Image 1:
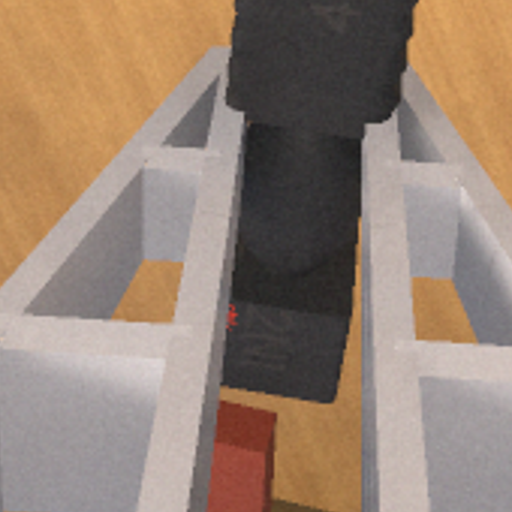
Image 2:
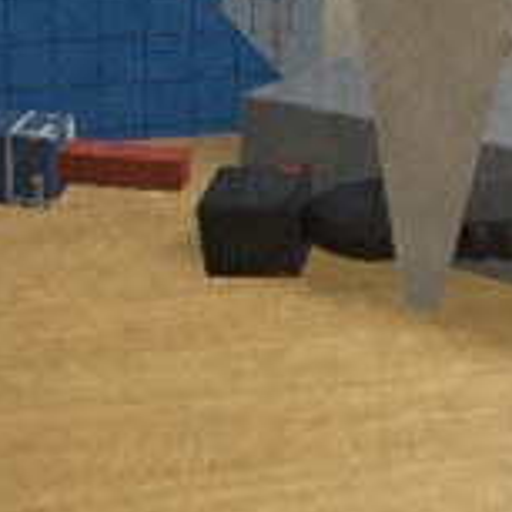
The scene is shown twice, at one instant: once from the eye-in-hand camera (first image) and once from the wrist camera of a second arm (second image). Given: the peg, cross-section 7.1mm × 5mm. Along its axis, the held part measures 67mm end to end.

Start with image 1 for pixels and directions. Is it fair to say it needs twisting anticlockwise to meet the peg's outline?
No
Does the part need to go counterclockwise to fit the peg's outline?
No
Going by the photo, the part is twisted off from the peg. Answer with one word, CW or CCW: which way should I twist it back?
CW
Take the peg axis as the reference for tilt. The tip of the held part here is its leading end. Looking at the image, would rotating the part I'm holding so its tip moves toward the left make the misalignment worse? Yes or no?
Yes
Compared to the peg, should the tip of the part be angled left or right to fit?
Right.
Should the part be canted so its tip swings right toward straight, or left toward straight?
Right
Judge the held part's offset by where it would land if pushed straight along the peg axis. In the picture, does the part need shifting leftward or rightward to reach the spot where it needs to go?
It needs shifting leftward.
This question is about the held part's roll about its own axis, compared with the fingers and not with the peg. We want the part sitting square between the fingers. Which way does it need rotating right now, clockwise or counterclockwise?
It needs rotating counterclockwise, by 3.3°.
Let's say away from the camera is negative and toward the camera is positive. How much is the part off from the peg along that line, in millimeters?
-6.6 mm
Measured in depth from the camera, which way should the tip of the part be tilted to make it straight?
Toward the camera
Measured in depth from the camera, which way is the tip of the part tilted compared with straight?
Away from the camera
